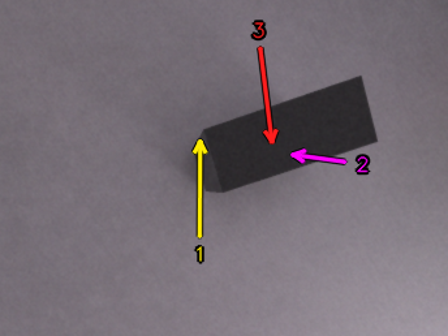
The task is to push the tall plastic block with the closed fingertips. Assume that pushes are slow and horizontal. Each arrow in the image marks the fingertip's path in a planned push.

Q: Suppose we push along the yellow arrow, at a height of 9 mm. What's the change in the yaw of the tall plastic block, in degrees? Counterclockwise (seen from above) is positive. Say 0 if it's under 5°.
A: -41
